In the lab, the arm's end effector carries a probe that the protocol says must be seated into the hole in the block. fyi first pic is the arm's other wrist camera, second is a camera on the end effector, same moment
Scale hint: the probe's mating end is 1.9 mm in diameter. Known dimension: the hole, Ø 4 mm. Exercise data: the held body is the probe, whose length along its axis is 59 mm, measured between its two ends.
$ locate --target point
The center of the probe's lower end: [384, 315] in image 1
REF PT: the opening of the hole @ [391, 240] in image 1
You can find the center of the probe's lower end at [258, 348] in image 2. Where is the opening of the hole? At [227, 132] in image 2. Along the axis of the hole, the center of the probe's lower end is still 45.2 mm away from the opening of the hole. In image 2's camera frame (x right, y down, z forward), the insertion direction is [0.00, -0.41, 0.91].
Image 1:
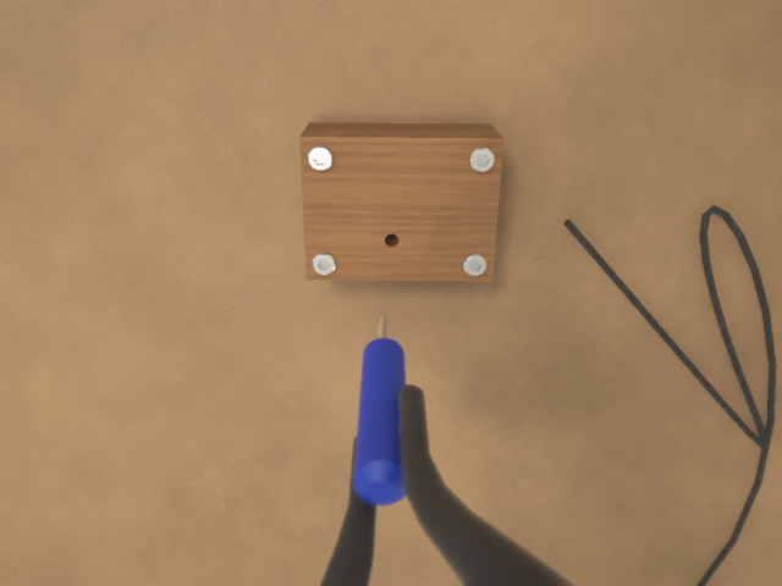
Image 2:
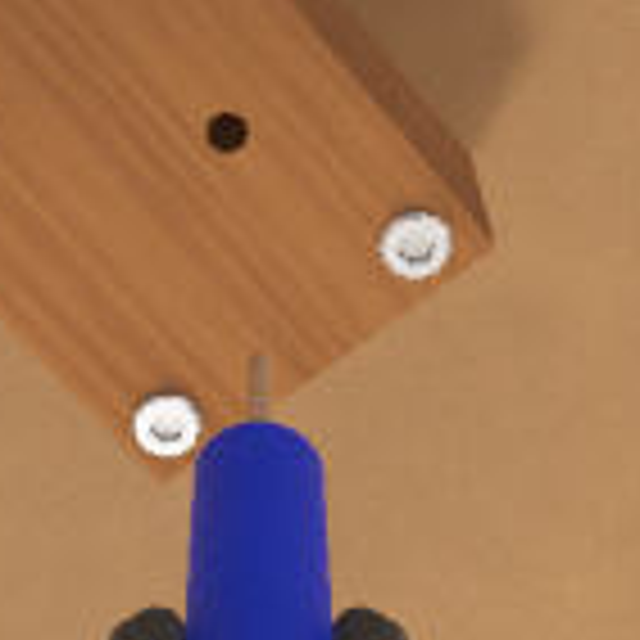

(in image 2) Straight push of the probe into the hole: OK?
Not yet. Move the probe 0.29 cm to the left. Then guide it straight in.
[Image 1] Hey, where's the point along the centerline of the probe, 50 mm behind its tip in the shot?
[382, 454]
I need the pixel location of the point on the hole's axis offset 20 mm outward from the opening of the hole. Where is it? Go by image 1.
[392, 265]
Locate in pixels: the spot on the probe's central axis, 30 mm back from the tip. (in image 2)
[258, 573]
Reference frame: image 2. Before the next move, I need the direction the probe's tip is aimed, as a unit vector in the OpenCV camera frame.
[0.00, -0.41, 0.91]
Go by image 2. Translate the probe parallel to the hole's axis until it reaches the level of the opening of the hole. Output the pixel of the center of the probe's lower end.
[258, 133]
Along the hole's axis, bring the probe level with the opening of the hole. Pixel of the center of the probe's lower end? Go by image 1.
[385, 247]
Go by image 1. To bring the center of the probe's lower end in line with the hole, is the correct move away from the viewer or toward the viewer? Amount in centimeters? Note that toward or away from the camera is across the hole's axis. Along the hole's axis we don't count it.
toward, 0.22 cm
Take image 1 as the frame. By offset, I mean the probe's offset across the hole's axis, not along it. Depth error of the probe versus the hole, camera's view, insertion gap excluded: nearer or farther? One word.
farther
